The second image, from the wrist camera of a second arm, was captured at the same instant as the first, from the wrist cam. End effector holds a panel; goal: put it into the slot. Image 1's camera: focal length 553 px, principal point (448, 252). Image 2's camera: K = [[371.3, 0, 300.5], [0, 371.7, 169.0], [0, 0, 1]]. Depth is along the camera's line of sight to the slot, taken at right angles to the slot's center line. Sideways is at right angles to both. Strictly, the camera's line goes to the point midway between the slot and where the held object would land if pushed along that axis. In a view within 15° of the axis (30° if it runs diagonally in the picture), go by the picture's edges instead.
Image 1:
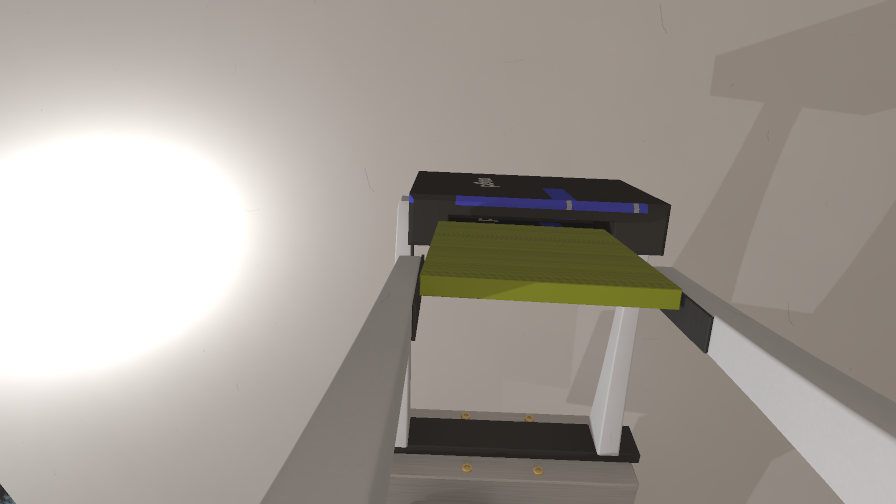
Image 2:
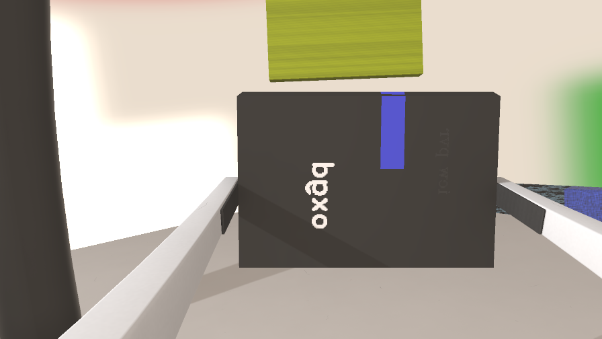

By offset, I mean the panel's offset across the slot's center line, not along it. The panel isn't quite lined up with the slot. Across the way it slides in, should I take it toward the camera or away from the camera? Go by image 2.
away
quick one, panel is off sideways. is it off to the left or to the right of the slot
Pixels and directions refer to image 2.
to the left
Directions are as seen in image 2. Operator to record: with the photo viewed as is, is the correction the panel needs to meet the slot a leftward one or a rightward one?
Rightward
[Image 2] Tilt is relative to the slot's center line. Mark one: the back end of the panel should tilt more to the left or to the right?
right
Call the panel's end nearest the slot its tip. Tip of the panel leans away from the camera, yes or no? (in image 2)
No
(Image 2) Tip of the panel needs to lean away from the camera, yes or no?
Yes
